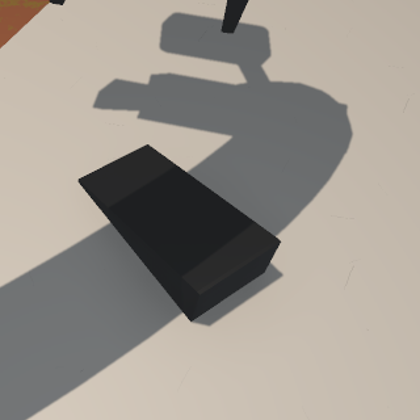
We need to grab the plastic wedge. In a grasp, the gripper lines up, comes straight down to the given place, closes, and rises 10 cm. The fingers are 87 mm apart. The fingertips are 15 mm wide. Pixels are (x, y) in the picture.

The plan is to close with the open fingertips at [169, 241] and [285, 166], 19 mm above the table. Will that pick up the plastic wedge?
No
